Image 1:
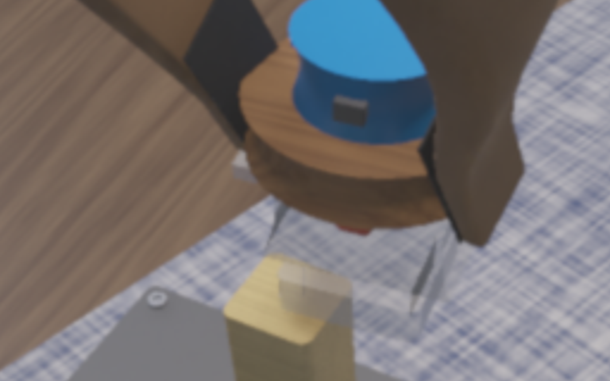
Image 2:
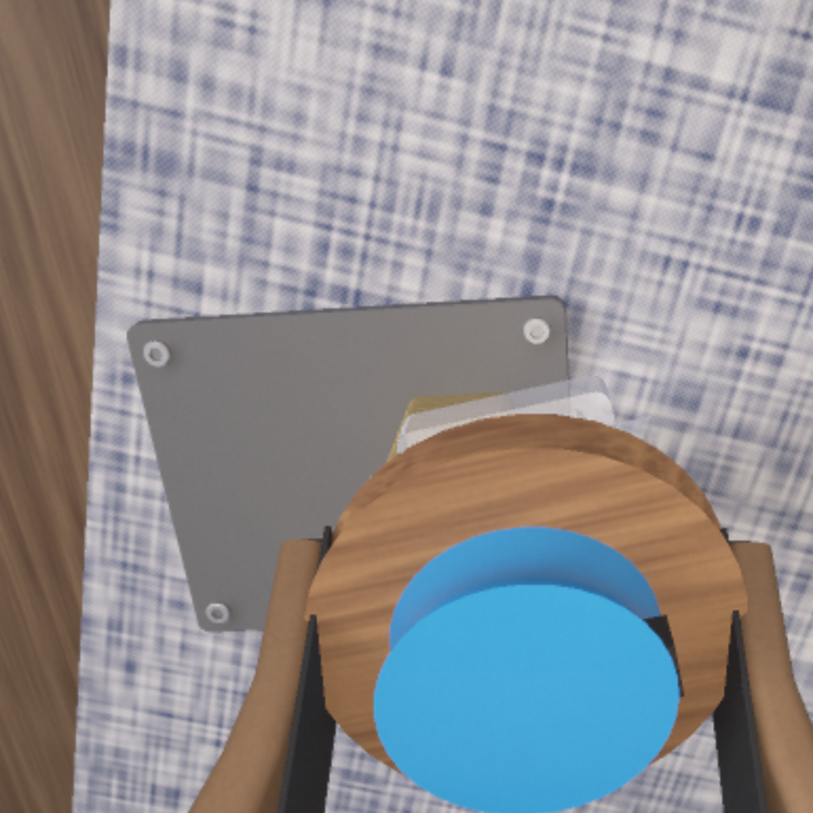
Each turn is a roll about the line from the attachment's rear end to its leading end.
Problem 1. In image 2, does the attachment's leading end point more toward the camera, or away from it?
Away
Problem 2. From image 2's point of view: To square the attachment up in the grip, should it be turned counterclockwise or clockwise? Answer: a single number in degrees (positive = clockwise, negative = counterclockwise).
12.8
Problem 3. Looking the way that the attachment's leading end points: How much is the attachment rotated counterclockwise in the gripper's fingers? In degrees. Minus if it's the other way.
12.8
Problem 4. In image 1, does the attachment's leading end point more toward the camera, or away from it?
Away
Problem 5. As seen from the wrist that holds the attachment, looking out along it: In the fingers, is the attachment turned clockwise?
No
